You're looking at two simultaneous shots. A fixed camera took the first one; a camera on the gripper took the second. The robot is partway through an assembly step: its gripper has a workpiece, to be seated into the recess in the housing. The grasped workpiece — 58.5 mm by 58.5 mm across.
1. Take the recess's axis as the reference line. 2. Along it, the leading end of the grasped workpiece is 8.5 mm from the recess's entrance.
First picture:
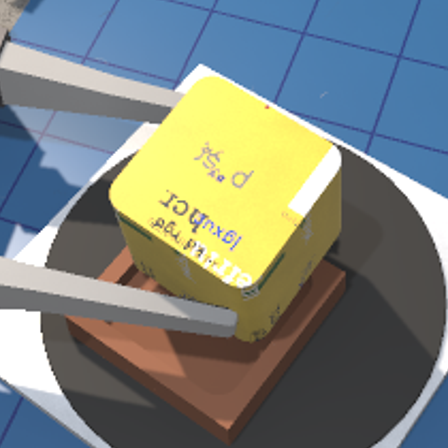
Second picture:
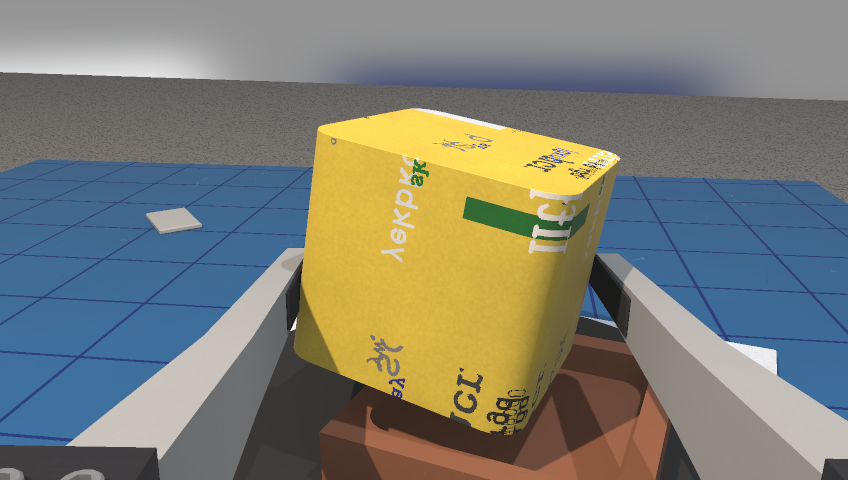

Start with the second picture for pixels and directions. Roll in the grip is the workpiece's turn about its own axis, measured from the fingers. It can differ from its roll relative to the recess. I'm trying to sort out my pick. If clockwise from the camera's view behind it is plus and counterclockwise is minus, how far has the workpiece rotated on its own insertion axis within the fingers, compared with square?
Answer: 24°
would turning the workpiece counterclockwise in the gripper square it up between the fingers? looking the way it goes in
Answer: yes
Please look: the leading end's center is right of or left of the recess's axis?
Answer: left
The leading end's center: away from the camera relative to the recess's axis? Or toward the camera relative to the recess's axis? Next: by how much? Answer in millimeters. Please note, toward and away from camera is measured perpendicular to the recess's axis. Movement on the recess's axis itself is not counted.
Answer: away, 5.8 mm
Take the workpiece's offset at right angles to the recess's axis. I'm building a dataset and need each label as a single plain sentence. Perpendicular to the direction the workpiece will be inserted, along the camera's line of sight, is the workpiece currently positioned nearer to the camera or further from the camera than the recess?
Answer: It is positioned further from the camera.
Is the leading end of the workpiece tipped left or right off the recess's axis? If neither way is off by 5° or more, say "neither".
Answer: left
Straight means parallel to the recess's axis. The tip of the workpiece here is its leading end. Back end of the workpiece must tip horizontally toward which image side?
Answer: Left
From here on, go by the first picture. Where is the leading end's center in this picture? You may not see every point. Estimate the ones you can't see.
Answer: [236, 239]
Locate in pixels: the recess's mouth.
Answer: [206, 294]
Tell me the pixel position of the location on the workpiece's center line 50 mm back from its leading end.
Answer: [226, 180]
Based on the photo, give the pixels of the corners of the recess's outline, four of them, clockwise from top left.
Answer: [190, 197], [321, 276], [223, 403], [90, 311]
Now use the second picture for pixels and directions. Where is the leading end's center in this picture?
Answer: [441, 345]
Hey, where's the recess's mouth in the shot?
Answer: [518, 389]
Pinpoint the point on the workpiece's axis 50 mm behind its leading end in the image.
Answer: [477, 157]
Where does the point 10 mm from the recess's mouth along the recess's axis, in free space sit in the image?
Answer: [519, 353]
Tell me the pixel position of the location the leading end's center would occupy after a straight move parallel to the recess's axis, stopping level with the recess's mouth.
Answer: [441, 374]
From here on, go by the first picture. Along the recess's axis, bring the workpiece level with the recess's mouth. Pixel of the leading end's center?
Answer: [237, 252]
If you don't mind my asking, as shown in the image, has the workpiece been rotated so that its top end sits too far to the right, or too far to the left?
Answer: Its top end sits 3° too far to the left.
